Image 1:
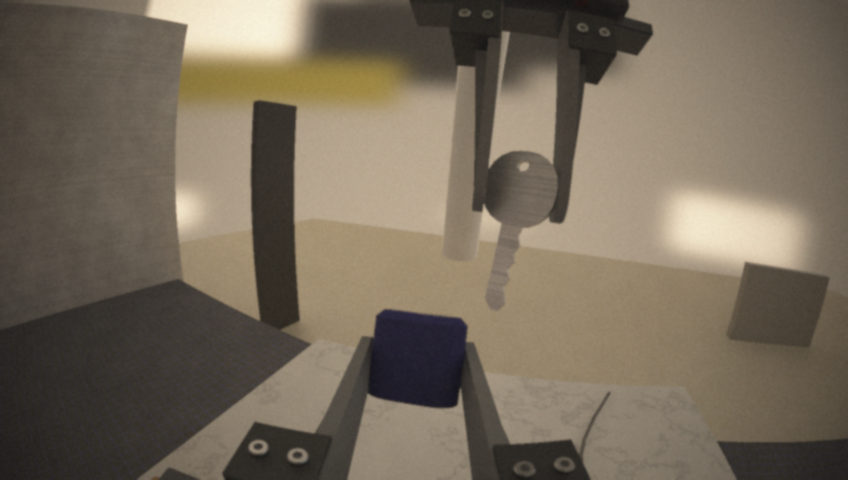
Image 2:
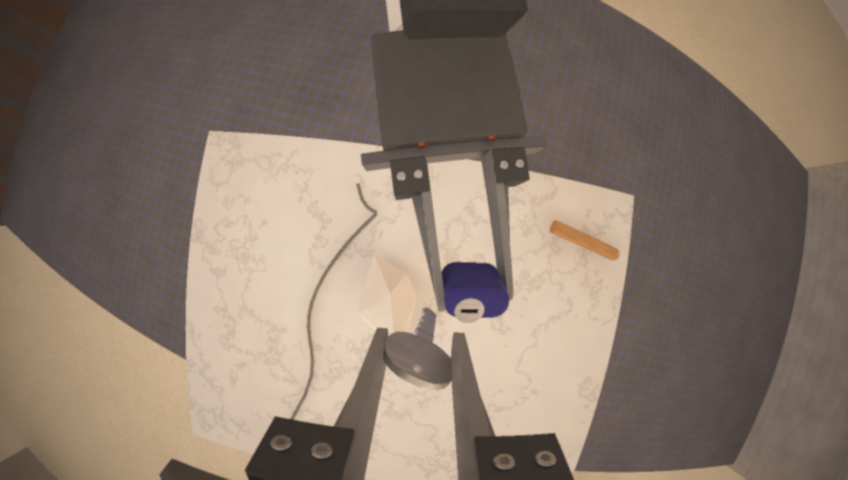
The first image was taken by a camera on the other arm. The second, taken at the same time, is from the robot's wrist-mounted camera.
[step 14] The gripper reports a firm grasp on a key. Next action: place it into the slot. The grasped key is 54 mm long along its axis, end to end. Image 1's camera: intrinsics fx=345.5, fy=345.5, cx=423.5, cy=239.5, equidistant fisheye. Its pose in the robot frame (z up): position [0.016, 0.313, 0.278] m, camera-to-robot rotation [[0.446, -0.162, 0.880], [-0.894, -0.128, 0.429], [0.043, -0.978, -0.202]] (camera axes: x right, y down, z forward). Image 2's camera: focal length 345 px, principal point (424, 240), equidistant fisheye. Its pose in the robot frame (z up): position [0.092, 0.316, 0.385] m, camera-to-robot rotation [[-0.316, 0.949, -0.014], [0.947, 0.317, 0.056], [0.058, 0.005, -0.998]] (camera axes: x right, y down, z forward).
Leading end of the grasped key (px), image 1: (494, 310)
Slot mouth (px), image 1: (435, 314)
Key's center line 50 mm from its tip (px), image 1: (524, 162)
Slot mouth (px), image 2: (469, 311)
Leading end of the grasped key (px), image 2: (428, 310)
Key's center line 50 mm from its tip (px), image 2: (416, 374)
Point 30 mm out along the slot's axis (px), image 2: (479, 353)
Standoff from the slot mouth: 4 mm
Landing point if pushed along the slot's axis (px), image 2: (427, 305)
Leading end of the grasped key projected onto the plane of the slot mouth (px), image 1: (493, 321)
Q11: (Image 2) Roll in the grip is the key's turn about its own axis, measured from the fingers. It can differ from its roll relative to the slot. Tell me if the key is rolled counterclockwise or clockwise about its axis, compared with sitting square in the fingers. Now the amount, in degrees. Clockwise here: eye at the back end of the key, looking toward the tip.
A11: Clockwise, 23°
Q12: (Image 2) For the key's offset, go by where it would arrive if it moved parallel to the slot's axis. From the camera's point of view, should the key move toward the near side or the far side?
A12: Toward the far side.
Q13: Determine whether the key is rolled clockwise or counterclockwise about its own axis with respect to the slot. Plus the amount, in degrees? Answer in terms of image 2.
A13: Clockwise, 22°
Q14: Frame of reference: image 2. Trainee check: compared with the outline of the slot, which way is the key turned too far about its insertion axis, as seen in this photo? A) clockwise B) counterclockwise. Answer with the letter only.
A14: A
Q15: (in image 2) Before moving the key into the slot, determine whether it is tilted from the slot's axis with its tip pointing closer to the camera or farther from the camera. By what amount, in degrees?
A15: Farther, 10°
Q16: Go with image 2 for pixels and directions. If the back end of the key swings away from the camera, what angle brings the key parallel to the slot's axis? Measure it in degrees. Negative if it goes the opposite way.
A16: 10
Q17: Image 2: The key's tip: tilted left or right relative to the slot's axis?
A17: Right
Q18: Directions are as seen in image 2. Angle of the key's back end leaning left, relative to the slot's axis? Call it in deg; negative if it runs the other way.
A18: 5
